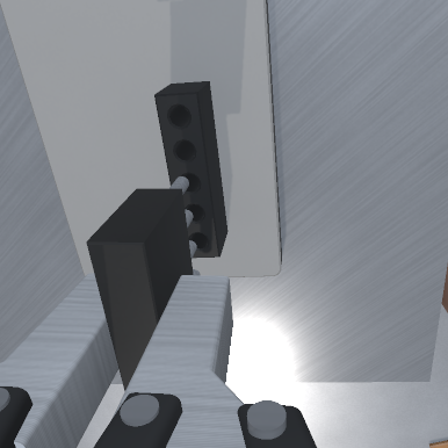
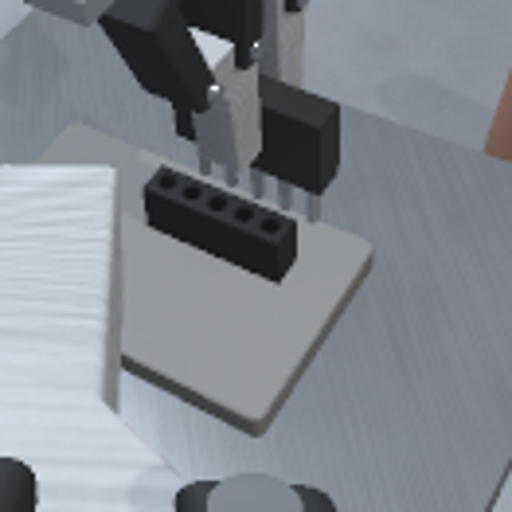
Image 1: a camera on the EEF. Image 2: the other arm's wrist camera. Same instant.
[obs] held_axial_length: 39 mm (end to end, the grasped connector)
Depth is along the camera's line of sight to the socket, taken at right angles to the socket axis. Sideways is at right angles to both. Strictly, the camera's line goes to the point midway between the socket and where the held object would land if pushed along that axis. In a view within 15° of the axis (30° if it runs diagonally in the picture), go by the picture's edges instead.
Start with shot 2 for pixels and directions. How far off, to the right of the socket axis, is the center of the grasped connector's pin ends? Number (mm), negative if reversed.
10.6

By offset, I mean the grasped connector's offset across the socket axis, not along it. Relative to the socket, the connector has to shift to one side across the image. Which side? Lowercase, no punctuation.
left

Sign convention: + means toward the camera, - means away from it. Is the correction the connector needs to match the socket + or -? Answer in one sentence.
The correction is -.

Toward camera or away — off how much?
6.5 mm toward the camera.

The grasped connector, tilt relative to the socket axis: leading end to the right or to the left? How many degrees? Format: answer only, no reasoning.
Right, 1°

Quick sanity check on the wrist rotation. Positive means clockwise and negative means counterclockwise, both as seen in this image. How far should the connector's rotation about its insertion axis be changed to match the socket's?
-2°

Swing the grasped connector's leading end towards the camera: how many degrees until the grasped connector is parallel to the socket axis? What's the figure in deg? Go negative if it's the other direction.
2
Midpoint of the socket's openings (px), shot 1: x=189, y=183
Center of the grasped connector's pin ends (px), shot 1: x=190, y=246
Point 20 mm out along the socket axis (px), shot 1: x=170, y=215
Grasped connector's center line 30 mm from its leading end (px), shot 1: x=153, y=318
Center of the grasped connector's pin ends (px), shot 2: x=258, y=194
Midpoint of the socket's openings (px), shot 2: x=217, y=203
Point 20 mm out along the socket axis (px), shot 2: x=213, y=151
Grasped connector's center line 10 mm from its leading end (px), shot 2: x=256, y=168
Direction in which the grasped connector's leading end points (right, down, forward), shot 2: [0.12, 0.66, 0.74]
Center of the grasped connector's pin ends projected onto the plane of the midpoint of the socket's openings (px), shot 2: x=258, y=219
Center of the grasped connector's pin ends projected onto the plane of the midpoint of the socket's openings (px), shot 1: x=198, y=229

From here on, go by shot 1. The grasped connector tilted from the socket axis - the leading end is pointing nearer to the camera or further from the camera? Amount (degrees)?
Nearer, 1°
